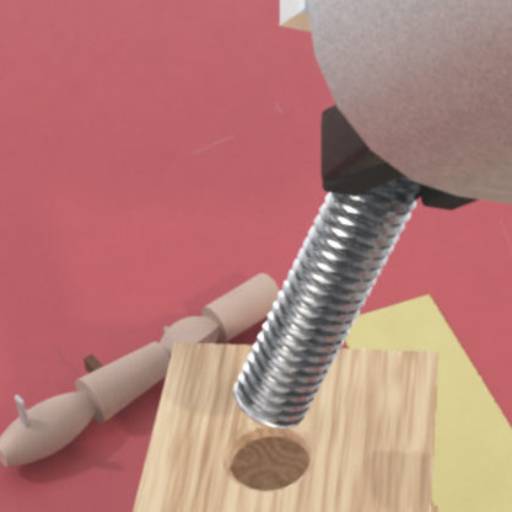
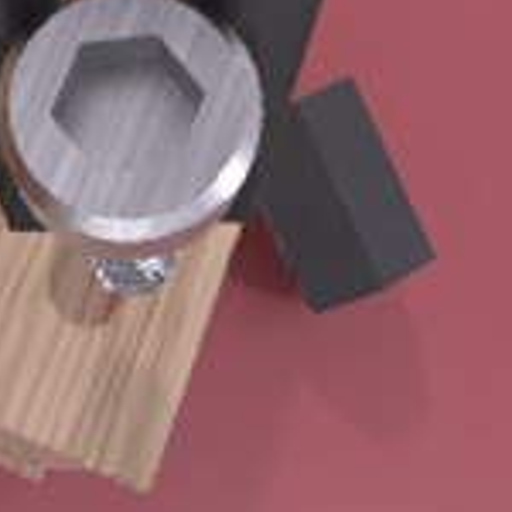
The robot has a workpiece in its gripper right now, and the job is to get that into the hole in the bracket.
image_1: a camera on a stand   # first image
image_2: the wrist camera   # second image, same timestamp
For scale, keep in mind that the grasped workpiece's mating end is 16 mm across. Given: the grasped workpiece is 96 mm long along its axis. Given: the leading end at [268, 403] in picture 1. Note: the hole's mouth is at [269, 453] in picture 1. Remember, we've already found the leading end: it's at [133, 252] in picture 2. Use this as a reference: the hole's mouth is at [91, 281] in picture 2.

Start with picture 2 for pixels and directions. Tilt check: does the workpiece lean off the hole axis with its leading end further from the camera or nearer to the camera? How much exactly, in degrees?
26° further
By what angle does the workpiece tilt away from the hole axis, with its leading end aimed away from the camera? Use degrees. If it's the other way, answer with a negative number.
26
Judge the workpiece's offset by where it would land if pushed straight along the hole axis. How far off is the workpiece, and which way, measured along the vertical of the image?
2.8 mm toward the top
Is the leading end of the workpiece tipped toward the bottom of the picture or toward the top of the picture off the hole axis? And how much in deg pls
7° down
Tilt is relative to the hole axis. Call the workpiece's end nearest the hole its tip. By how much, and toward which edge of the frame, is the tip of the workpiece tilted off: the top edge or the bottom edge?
7° toward the bottom edge
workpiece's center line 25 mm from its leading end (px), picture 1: [315, 310]
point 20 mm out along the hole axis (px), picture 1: [262, 389]
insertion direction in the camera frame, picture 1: [0.02, 0.78, 0.62]
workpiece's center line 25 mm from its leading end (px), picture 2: [132, 229]
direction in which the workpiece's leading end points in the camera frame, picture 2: [0.01, 0.18, 0.98]
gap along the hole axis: 18.7 mm
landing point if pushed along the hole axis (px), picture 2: [89, 266]
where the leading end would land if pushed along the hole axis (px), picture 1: [274, 463]
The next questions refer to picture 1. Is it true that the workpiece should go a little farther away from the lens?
Yes
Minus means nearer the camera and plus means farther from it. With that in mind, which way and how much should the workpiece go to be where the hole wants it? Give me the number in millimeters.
+2.7 mm
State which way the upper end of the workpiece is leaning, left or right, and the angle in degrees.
Right, 26 degrees
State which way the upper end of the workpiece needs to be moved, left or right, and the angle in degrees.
Left, 26 degrees
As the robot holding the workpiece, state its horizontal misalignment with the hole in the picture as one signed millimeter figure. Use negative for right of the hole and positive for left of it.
-0.9 mm
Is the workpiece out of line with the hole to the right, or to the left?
right
